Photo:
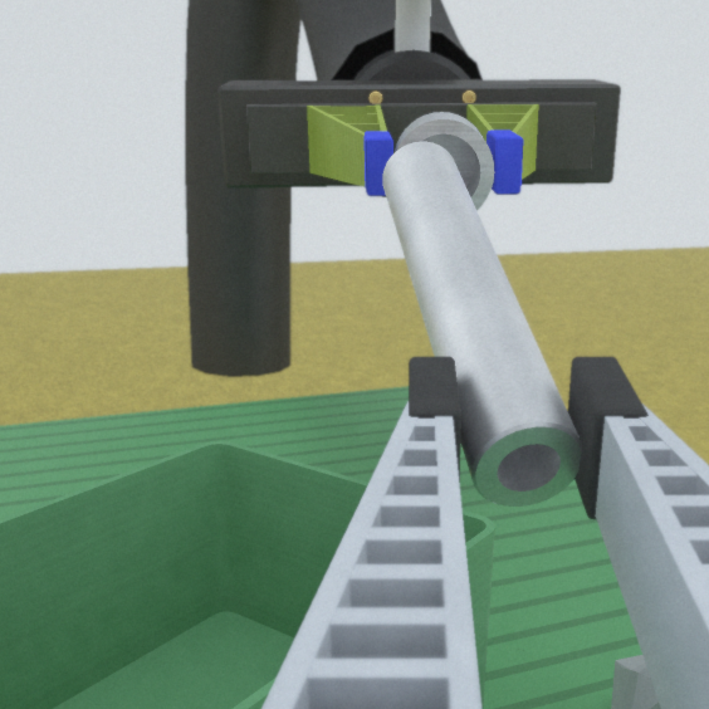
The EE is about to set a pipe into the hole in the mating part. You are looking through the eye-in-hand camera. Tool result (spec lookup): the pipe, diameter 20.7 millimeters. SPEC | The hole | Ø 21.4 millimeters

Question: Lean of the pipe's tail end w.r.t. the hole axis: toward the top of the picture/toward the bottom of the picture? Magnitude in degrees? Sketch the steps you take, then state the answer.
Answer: Tip at [419, 177]
50 mm back along its center line: [456, 273]
If it were straight, that would be at [421, 212]
The difference has a component of 64.1 px toward the bottom of the picture
At about 4.38 px/mm, that's 64.1 / 4.38 = 14.6 mm
Its tail end leans asin(14.6 / 50) = 17° that way, so its tip points toward the top of the picture
=> 17° down

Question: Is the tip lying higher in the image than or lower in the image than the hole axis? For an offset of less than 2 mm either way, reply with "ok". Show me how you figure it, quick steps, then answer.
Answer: Tip at [419, 177], hole at [443, 173]
Gap along the axis ≈ 12.4 mm
Pushed straight in, it lands at [419, 171]
Its miss has a component of 1.9 px toward the top of the picture
Scale that way ≈ 3.6 px/mm
Offset = 1.9 / 3.6 = 0.5 mm
=> ok

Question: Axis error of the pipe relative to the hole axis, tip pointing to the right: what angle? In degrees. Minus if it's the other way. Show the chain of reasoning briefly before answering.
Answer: Tip at [419, 177]
50 mm back along its center line: [456, 273]
If it were straight, that would be at [421, 212]
The difference has a component of 35.6 px to the right
At about 4.4 px/mm, that's 35.6 / 4.4 = 8.1 mm
Its tail end leans asin(8.1 / 50) = 9° that way, so its tip points to the left
=> -9
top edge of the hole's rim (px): [443, 134]
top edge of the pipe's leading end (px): [422, 141]
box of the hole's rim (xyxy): [406, 134, 480, 210]
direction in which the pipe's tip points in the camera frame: [-0.16, -0.65, 0.74]
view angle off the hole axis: 8°
